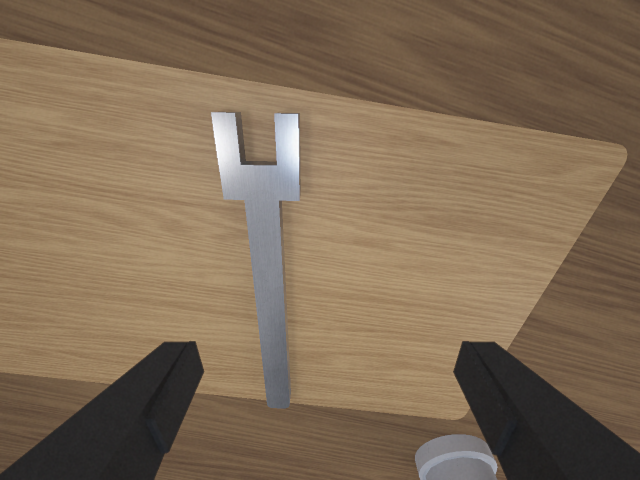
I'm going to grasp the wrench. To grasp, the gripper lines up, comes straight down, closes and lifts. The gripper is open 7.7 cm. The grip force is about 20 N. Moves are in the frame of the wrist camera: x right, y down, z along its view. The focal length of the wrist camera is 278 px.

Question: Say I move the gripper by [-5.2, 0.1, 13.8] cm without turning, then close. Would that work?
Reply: Yes

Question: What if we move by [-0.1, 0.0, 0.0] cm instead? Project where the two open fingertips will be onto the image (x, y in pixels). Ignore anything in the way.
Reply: [197, 355] and [453, 356]

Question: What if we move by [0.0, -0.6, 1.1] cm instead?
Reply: [215, 325] and [442, 325]

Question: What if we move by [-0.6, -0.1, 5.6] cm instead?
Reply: [236, 308] and [390, 307]

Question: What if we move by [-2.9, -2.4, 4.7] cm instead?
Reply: [181, 264] and [345, 263]

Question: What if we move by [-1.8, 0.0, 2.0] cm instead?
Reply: [176, 333] and [382, 333]

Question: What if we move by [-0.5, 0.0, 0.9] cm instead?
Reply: [196, 345] and [427, 345]

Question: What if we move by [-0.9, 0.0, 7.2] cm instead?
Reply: [239, 302] and [377, 302]

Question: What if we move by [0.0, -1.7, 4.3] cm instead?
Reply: [241, 278] and [409, 278]
